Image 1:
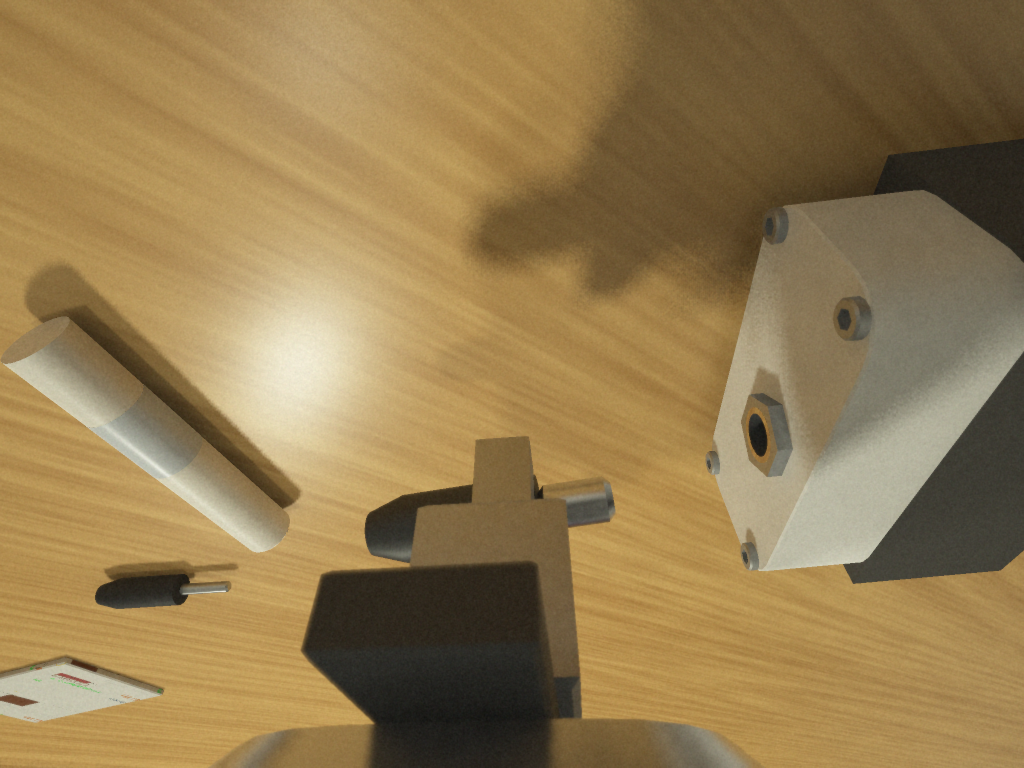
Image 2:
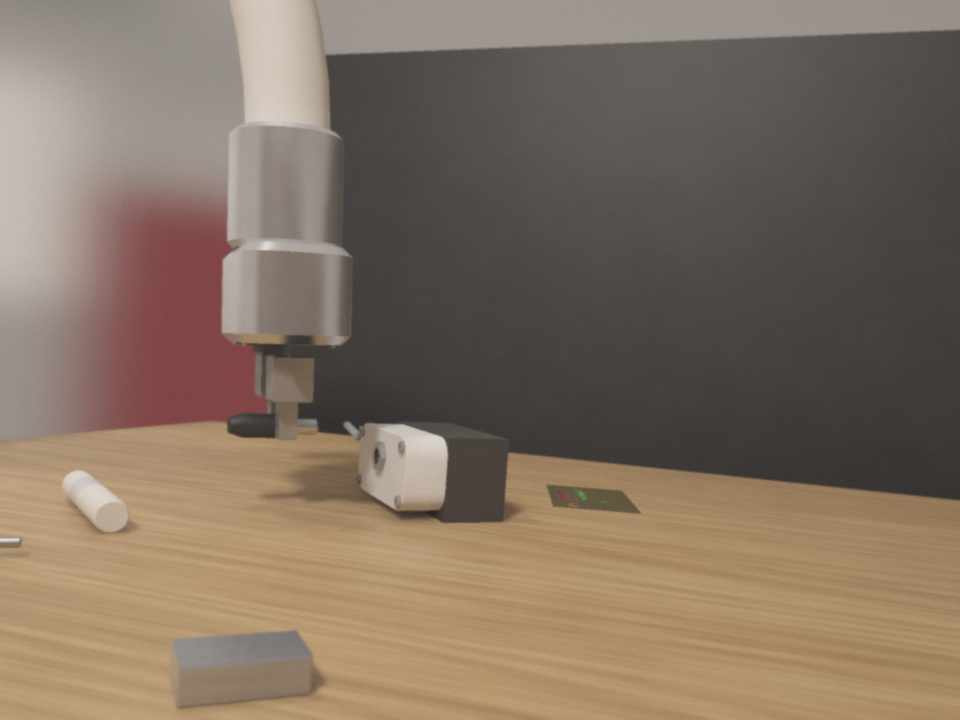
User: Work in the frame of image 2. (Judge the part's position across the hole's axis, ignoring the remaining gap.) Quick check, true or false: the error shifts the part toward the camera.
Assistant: False
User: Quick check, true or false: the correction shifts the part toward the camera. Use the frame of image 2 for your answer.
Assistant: True
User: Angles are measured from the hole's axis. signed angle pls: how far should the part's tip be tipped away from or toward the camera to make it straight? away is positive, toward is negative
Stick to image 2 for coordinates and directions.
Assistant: -5°
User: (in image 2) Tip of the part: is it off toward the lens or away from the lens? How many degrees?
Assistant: Away from the lens, 5°
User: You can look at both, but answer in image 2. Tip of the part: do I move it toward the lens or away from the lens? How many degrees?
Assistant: Toward the lens, 5°
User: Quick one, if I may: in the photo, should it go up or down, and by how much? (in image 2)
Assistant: Down, 15.2 mm
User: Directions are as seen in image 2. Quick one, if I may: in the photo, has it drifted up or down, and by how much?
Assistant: Up, 15.2 mm
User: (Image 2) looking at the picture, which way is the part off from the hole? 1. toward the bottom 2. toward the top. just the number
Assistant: 2
